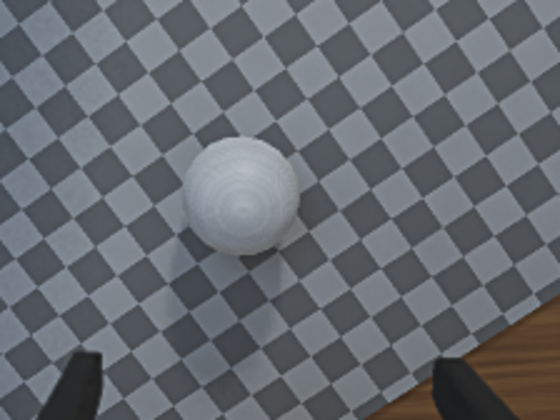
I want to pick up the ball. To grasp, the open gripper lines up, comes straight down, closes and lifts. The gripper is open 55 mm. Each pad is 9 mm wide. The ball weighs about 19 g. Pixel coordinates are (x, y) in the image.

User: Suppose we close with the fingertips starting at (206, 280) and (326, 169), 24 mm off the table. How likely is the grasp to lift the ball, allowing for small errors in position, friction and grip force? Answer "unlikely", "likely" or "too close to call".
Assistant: too close to call
